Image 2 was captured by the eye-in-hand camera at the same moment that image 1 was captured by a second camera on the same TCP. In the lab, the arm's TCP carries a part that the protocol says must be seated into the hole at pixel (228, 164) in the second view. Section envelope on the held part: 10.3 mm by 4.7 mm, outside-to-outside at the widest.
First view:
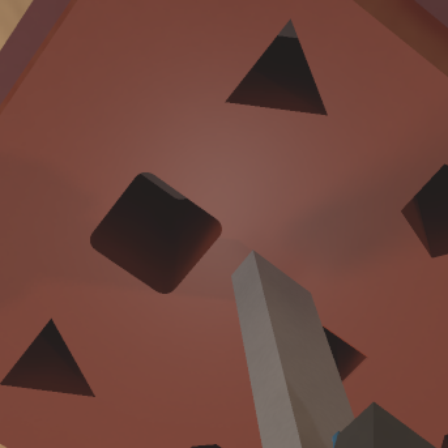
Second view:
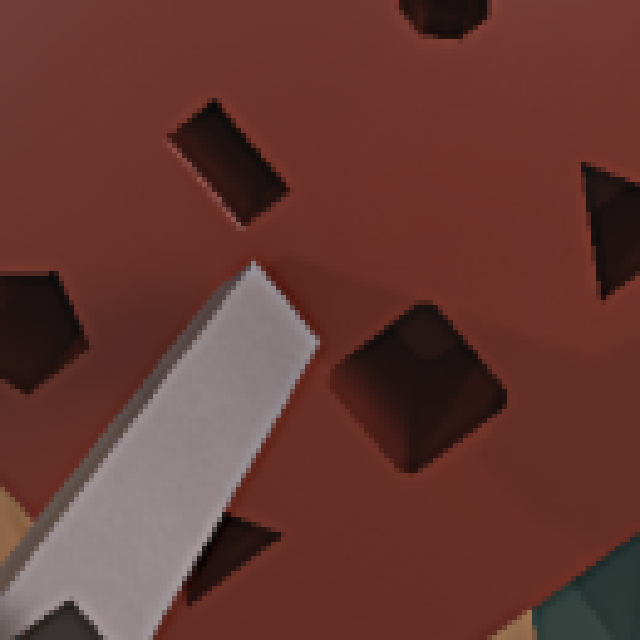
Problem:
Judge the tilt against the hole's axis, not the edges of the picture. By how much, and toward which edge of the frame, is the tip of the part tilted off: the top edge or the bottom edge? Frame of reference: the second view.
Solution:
6° toward the top edge

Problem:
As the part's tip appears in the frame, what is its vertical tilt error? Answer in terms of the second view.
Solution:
Tip tilted up

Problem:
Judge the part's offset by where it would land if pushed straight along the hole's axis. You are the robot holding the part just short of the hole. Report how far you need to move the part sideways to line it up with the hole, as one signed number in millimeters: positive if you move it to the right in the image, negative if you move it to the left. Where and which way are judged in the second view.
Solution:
-4.4 mm

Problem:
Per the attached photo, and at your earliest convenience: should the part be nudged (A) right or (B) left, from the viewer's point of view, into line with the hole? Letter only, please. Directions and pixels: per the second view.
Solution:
B

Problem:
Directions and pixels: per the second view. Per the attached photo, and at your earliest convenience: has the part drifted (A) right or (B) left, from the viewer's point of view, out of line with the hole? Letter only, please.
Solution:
A

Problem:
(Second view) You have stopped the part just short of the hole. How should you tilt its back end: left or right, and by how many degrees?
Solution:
Right, 7°

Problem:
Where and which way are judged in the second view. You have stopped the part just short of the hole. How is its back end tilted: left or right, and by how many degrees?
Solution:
Left, 7°

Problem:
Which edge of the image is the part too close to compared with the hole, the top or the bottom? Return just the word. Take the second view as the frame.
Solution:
bottom

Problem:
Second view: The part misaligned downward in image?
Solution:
Yes

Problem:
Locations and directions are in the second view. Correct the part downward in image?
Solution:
No
